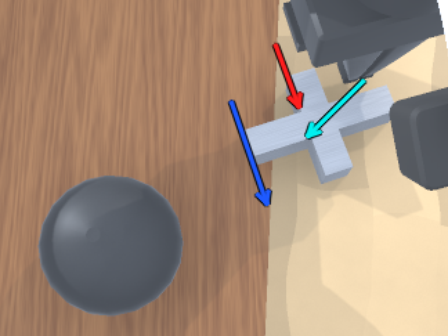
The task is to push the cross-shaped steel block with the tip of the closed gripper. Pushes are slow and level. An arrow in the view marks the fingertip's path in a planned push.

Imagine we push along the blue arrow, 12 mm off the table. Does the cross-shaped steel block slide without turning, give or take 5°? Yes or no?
No
